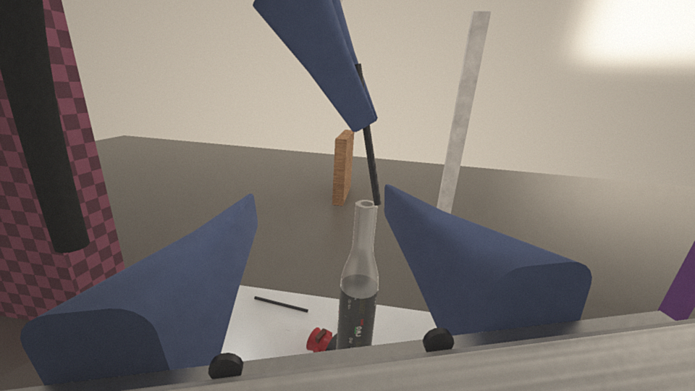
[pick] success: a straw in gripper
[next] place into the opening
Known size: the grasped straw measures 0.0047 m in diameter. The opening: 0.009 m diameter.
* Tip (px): (377, 204)
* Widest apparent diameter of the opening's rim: 13 px
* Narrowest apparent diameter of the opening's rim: 5 px
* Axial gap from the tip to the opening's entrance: 3.9 mm

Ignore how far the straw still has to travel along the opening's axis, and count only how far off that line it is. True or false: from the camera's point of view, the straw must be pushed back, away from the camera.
True

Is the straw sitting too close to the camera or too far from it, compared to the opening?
Too close
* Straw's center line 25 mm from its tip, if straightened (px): (381, 167)
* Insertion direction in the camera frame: [-0.06, 0.93, 0.35]
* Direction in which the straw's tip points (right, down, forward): [0.17, 0.95, 0.28]
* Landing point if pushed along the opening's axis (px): (377, 209)

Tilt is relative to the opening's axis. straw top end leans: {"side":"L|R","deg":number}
{"side":"L","deg":13}

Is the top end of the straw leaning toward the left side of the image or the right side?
Left side
